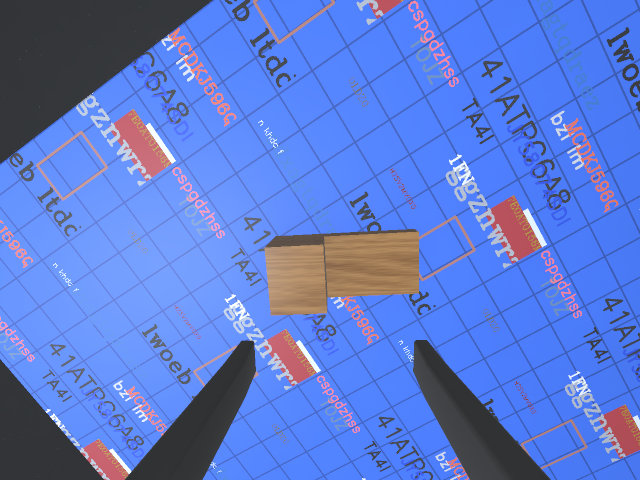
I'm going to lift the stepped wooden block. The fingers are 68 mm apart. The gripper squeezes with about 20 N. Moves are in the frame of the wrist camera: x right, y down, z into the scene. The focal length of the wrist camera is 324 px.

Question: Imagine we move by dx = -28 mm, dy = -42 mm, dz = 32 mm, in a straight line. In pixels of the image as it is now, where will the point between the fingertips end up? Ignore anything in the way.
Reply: [278, 255]

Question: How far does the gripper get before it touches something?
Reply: All the way

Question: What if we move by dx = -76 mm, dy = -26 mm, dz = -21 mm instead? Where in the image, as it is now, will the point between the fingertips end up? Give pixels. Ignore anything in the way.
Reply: [129, 306]

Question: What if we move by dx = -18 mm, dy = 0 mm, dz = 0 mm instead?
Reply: [292, 356]

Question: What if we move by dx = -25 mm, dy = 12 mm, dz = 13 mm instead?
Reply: [279, 373]

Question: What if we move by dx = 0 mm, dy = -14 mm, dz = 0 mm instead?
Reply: [333, 323]
